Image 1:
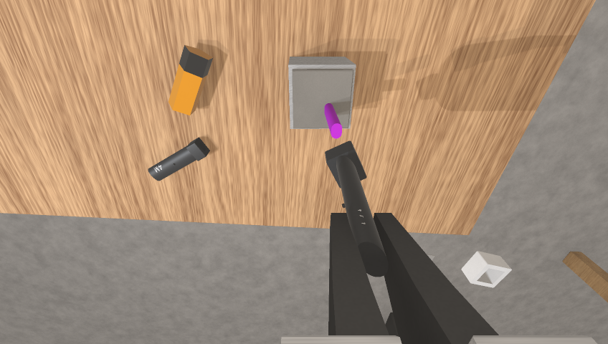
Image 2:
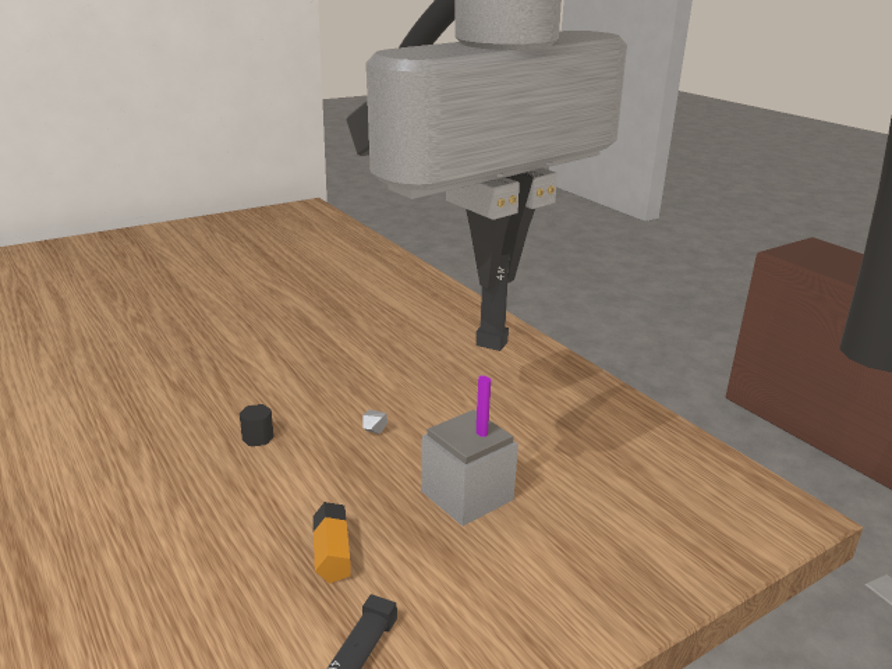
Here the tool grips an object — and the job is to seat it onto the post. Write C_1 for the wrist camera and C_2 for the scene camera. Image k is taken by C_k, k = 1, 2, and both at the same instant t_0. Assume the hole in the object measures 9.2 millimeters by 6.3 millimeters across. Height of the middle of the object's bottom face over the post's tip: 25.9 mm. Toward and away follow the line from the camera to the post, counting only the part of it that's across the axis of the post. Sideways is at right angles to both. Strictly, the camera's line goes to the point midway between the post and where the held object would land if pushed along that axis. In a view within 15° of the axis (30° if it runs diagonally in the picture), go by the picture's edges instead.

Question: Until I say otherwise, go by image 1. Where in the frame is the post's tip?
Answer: (336, 131)
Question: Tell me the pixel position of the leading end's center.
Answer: (343, 159)
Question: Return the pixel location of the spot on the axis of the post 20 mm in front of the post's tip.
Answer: (342, 146)
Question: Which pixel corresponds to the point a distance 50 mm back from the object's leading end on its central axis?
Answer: (365, 236)
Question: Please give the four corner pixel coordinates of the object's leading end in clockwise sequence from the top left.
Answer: (324, 151), (350, 139), (363, 167), (337, 177)
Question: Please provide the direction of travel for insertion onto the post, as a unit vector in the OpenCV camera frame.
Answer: [-0.03, -0.50, 0.87]
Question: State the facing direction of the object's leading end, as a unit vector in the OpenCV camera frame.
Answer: [0.00, -0.51, 0.86]
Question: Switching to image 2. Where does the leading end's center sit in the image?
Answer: (491, 343)
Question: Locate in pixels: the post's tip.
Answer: (484, 378)
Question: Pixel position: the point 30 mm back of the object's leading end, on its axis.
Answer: (494, 298)
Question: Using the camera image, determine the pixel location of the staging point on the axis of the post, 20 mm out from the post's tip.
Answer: (486, 350)
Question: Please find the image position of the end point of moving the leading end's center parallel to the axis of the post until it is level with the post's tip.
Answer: (489, 381)
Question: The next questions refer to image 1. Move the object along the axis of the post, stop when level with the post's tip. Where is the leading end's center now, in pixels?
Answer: (336, 138)
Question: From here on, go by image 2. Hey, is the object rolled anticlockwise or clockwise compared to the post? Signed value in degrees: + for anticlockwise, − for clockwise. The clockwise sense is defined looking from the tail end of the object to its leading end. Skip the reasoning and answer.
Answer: 27
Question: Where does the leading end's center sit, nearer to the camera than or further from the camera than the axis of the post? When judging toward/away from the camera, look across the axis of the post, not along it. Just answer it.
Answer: Nearer
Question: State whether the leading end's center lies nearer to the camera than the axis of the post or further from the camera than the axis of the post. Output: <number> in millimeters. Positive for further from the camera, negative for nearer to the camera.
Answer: -2.9
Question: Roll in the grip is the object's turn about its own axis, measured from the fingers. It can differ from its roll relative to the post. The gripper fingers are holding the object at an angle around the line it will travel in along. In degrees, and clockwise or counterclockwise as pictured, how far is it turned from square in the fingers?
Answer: 27 degrees, counterclockwise
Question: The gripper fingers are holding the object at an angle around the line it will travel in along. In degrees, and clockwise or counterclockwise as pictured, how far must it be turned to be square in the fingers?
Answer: 27 degrees, clockwise
